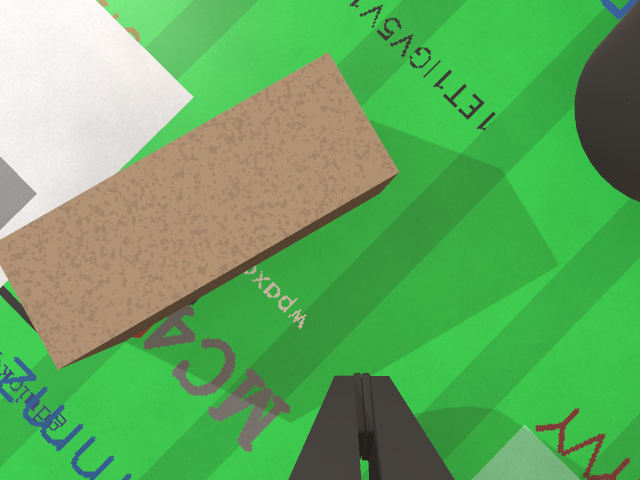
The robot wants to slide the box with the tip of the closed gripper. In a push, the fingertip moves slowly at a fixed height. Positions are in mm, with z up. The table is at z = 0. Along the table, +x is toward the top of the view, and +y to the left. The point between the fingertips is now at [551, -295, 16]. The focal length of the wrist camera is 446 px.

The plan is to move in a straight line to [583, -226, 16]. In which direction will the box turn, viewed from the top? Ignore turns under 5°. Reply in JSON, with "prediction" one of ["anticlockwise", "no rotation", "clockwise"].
{"prediction": "clockwise"}
